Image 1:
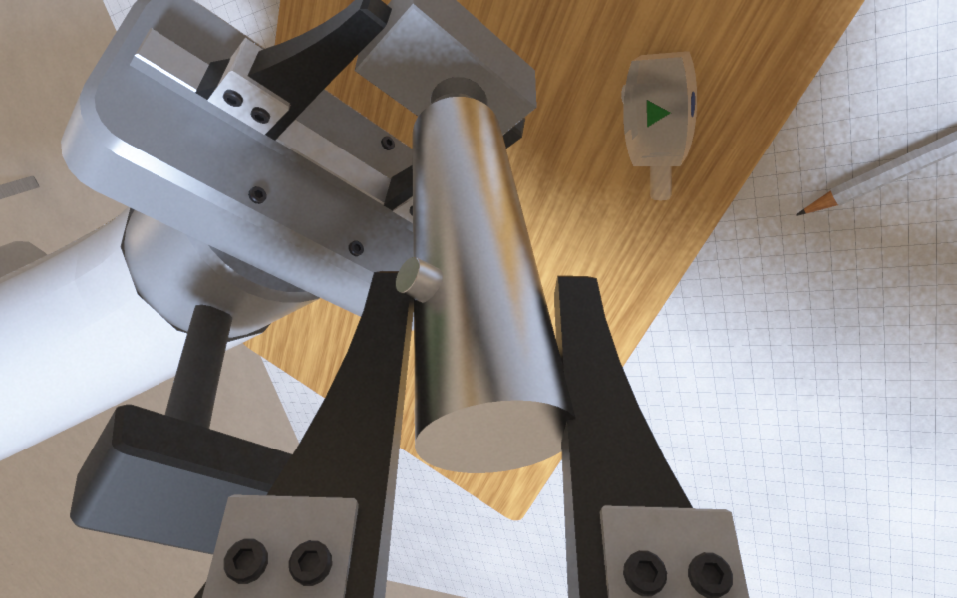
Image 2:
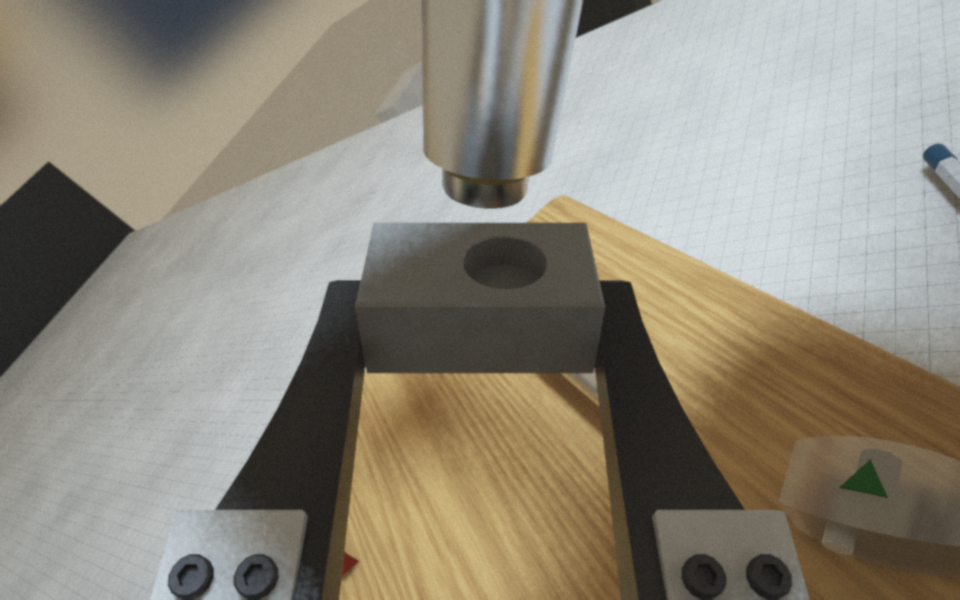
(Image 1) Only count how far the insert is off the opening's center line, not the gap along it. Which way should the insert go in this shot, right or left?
It should go right.

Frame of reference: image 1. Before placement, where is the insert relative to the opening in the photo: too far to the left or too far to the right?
It's too far to the left.

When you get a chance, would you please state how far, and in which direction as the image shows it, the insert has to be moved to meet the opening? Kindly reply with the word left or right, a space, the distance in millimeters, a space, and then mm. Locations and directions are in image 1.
right 1 mm

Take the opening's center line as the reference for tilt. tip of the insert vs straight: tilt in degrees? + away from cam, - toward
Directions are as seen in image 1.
+2°

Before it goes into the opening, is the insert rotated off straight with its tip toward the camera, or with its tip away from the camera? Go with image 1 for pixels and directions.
It's rotated with its tip away from the camera.

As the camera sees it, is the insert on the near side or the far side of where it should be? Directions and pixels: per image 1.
the near side

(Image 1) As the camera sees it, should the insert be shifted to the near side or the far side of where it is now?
the far side

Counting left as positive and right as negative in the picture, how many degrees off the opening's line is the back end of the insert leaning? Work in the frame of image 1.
-7°

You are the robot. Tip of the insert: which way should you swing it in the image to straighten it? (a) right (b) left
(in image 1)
a
